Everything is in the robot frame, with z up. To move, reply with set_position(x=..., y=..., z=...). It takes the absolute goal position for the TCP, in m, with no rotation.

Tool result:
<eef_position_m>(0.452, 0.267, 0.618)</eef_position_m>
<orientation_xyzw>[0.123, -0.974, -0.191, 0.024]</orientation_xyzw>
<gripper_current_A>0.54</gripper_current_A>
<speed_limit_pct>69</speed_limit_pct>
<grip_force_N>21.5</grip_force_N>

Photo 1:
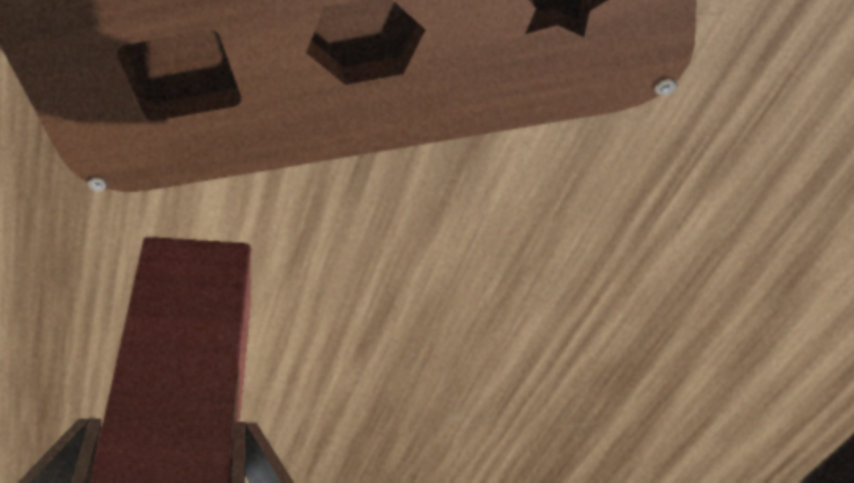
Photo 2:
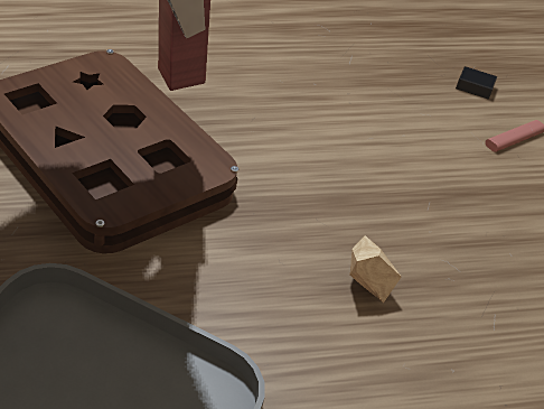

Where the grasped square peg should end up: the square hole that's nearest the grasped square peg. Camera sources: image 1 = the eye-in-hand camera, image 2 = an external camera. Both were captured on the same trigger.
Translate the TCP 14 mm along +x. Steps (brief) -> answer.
Now at (0.452, 0.267, 0.618)
Move by (0.014, 0.000, 0.000)
x: 0.452 + 0.014 = 0.466
y: 0.267 + 0.000 = 0.267
z: 0.618 + 0.000 = 0.618
Final answer: set_position(x=0.466, y=0.267, z=0.618)

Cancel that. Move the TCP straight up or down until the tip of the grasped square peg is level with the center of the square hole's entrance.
set_position(x=0.452, y=0.267, z=0.574)

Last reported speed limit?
69%
